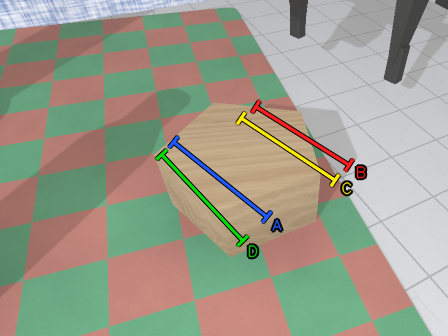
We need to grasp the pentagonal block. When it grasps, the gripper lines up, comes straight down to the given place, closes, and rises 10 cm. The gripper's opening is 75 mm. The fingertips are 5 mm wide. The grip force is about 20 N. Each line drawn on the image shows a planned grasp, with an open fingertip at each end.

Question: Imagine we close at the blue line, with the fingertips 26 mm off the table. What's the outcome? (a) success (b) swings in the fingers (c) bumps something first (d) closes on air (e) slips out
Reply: a
